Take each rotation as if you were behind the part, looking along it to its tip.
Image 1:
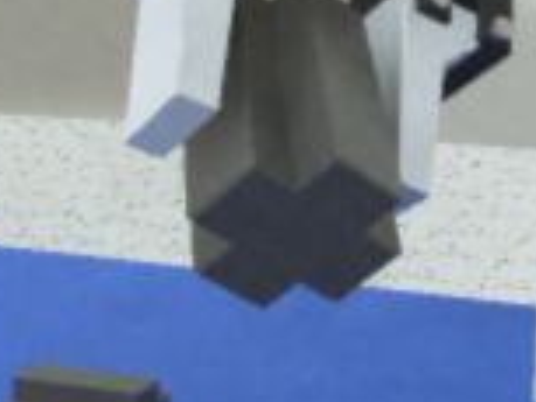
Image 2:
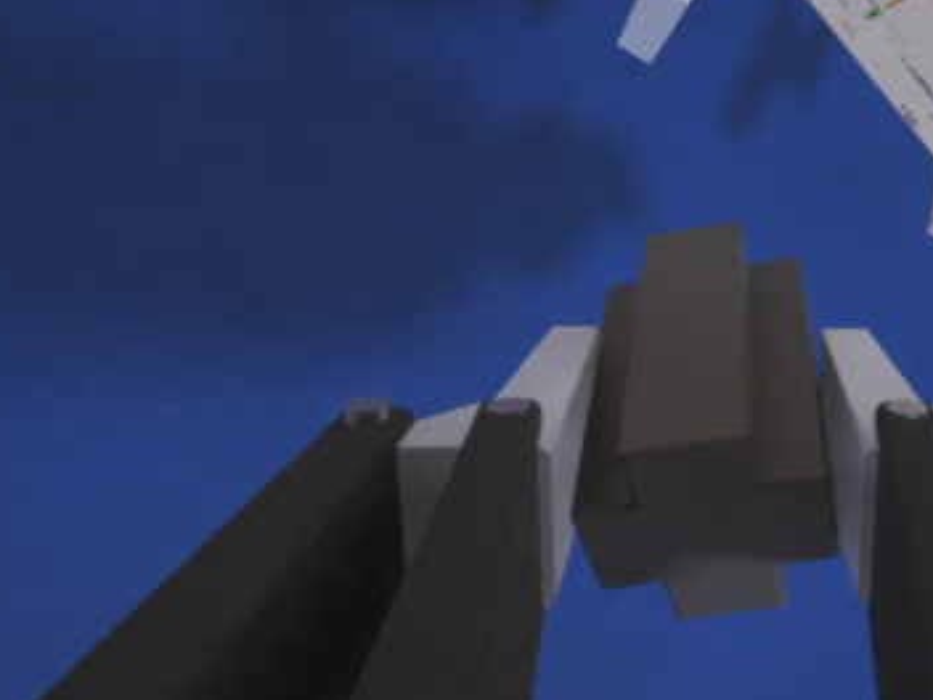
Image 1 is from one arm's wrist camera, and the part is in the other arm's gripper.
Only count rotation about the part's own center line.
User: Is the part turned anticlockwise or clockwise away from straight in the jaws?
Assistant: anticlockwise
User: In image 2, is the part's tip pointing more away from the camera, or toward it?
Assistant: away
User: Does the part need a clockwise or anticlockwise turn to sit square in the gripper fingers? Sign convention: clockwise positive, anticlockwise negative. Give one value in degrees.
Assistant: 12
